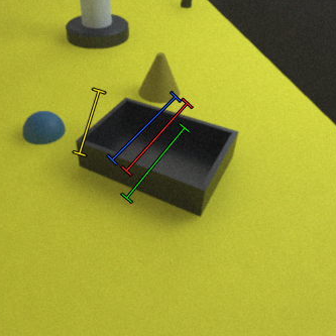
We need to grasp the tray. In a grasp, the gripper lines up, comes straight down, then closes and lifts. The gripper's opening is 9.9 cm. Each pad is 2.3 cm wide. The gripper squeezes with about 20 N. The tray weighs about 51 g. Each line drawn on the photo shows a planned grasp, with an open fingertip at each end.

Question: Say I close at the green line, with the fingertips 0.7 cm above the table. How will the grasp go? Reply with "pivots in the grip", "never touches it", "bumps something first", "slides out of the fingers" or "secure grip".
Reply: secure grip
